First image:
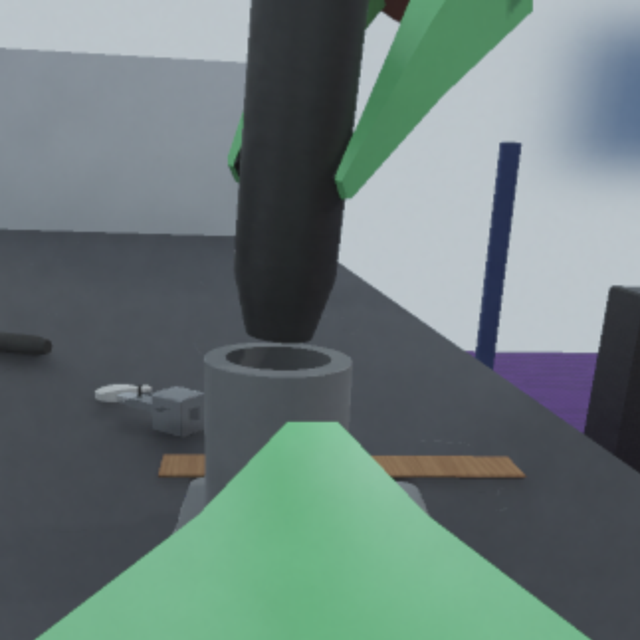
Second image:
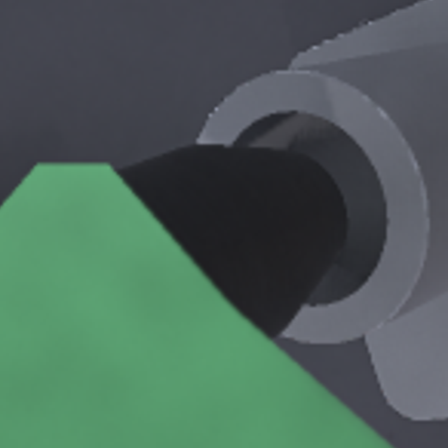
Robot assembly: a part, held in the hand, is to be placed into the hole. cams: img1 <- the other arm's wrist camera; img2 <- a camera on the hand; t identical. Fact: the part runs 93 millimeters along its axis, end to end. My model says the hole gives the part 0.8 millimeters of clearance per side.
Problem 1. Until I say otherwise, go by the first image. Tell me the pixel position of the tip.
(279, 334)
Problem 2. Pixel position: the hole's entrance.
(278, 357)
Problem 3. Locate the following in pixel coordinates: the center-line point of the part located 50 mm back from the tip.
(296, 151)
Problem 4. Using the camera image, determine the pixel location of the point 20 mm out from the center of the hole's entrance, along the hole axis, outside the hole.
(280, 288)
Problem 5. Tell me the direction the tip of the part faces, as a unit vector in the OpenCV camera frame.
[-0.11, 0.91, 0.40]
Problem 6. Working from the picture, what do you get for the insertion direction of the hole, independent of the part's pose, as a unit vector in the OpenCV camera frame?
[-0.04, 0.93, 0.36]
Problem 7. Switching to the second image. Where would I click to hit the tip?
(290, 212)
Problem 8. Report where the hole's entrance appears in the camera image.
(296, 209)
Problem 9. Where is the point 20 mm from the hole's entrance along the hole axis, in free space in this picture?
(218, 236)
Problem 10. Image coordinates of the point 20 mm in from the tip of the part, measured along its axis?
(206, 251)
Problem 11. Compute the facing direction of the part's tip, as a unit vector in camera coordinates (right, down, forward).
[0.71, -0.26, 0.65]
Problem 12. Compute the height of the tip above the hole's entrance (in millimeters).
6.1 mm
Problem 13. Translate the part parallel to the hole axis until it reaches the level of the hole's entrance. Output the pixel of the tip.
(312, 205)
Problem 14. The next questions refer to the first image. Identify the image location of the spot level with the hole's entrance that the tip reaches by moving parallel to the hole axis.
(278, 355)
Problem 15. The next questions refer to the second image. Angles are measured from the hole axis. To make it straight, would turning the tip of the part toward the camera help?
No
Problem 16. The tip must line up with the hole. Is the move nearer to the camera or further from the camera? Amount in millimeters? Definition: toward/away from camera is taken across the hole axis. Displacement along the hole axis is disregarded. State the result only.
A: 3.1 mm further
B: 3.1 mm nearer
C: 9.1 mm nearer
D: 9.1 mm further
A
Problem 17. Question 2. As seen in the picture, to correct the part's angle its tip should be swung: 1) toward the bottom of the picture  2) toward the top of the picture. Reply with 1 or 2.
1
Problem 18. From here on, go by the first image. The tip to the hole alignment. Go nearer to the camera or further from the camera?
Nearer
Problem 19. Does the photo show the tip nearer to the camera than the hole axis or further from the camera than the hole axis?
Further
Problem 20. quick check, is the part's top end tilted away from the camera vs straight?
no
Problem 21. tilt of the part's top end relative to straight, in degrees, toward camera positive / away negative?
+2.7°
